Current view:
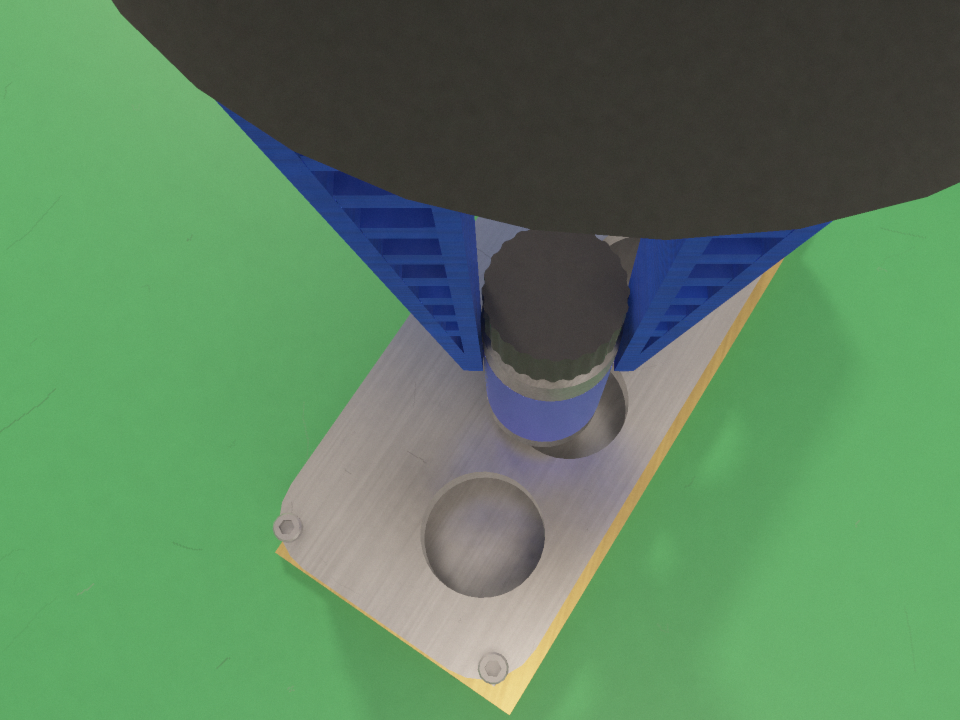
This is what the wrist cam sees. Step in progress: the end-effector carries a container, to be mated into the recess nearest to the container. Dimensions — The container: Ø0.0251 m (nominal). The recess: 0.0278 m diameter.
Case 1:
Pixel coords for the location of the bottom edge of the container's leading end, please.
(543, 440)
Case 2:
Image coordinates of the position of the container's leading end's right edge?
(588, 394)
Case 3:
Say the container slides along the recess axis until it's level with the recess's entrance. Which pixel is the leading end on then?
(542, 397)
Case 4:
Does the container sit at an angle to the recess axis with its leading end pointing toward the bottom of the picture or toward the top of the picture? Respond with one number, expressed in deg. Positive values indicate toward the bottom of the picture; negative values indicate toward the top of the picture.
0
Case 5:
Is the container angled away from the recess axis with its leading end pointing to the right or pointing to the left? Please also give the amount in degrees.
left, 2°
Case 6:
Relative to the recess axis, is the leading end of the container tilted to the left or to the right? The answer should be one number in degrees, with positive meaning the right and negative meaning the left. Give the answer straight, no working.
-2
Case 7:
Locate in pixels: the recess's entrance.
(567, 399)
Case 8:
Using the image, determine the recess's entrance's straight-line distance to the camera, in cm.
21.4 cm
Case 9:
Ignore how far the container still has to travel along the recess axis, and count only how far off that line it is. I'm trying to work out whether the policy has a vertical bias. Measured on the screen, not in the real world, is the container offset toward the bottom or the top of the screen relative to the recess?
Top
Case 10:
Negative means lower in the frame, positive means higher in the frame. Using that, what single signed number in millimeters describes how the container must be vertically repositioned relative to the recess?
-0.6 mm
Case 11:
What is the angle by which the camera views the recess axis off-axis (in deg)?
15°
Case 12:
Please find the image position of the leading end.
(542, 394)
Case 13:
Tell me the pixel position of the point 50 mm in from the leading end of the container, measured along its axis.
(551, 322)
